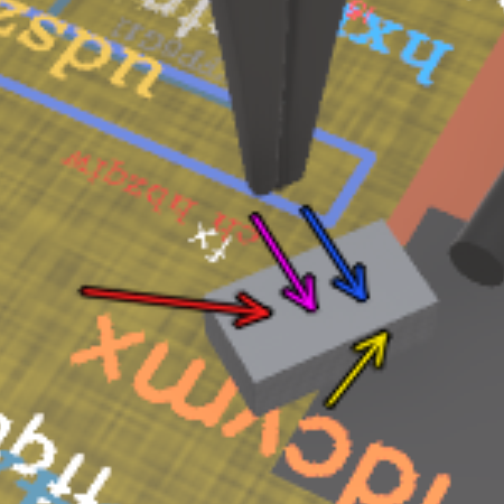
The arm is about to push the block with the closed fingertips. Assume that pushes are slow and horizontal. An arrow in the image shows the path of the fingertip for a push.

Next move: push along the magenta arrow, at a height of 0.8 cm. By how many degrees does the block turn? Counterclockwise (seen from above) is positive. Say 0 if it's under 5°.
0
